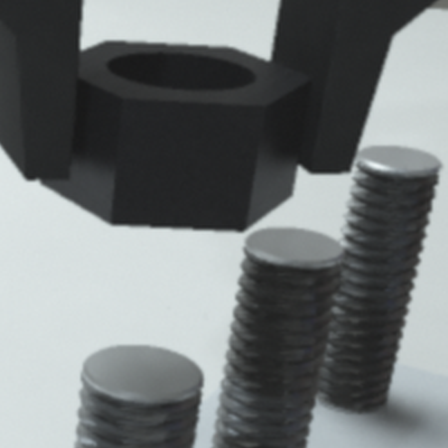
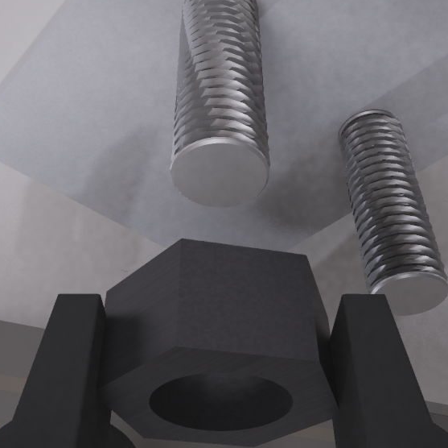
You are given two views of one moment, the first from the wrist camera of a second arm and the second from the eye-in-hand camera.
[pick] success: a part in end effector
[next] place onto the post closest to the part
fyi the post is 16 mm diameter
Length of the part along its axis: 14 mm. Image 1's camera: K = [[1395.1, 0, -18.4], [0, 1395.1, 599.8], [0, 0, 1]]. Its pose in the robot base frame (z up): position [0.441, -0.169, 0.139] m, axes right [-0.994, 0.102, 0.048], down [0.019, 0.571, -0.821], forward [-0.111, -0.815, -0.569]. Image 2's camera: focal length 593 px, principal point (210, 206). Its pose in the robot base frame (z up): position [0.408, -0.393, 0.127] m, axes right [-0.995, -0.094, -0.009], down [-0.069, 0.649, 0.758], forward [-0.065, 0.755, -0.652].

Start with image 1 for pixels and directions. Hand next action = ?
It's lined up and straight, so guide it straight on.
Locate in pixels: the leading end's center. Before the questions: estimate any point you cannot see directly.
(166, 191)
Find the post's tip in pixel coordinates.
(143, 368)
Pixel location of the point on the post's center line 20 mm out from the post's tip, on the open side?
(163, 212)
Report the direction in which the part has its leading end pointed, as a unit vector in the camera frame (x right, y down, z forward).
[-0.05, 0.82, 0.57]
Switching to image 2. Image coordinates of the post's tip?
(220, 177)
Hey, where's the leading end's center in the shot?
(220, 303)
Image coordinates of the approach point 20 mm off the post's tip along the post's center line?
(220, 286)
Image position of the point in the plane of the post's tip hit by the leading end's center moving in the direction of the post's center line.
(220, 177)
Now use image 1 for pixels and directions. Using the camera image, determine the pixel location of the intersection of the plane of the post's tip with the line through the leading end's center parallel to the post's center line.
(143, 369)
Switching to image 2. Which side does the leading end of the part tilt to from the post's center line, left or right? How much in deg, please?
0.1 degrees left
